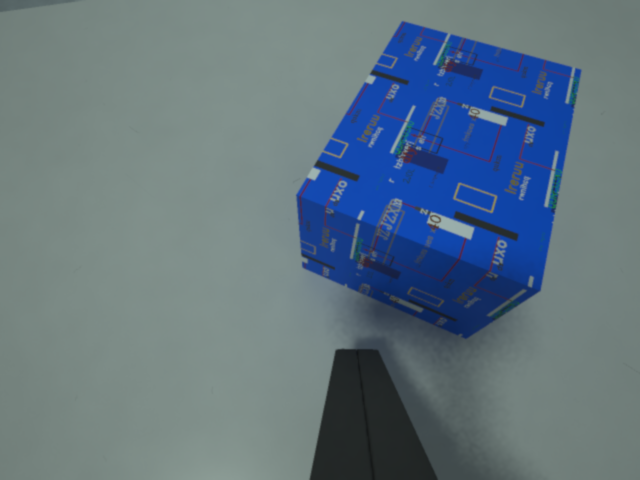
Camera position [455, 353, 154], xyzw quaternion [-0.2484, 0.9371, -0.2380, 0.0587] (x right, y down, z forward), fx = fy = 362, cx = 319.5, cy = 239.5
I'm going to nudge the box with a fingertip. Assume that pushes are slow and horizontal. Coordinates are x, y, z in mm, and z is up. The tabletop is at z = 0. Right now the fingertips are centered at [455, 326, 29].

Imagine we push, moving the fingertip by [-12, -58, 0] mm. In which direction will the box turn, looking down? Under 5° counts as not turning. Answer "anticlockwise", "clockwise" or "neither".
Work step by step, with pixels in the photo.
The push goes from [355, 357] to [449, 241].
In the photo, it goes mostly up.
The center of mass is at [433, 175].
The push's line passes right of the center of mass.
Pushing up, right of the center of mass, turns it counterclockwise.
Answer: anticlockwise

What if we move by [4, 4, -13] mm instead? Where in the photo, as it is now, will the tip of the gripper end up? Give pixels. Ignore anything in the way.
[338, 368]

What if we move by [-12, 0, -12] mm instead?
[382, 381]

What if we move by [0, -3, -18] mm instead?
[354, 360]
